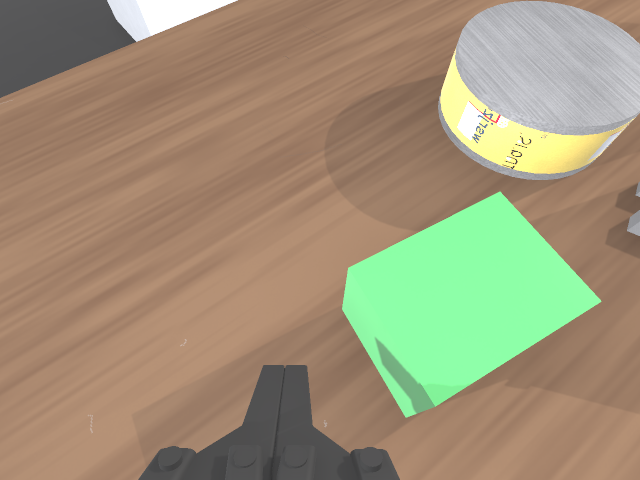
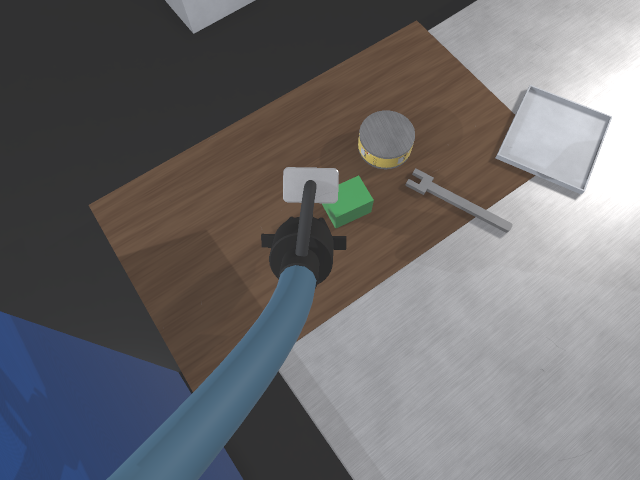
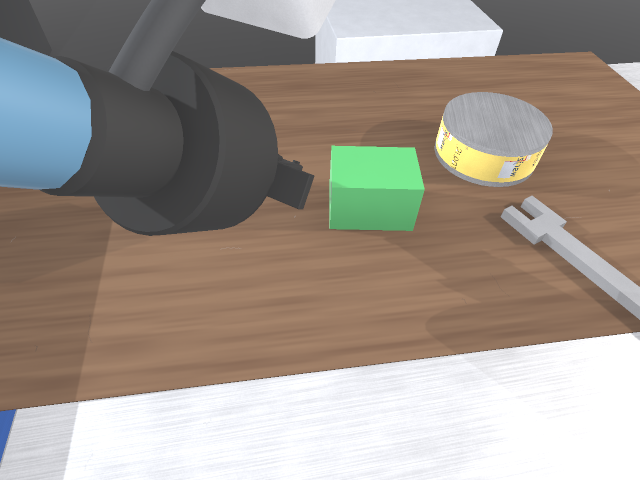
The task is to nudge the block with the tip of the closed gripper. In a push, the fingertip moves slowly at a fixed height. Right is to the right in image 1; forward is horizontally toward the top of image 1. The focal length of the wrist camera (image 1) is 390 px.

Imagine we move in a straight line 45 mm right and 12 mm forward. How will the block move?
It slides, and turns counterclockwise by about 15° (seen from above).

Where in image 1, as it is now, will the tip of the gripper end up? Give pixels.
(438, 339)

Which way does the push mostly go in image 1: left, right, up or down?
right

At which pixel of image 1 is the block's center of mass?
(452, 305)

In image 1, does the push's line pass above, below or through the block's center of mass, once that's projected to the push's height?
Below it

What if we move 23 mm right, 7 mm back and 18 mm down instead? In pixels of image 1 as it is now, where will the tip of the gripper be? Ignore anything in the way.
(360, 415)
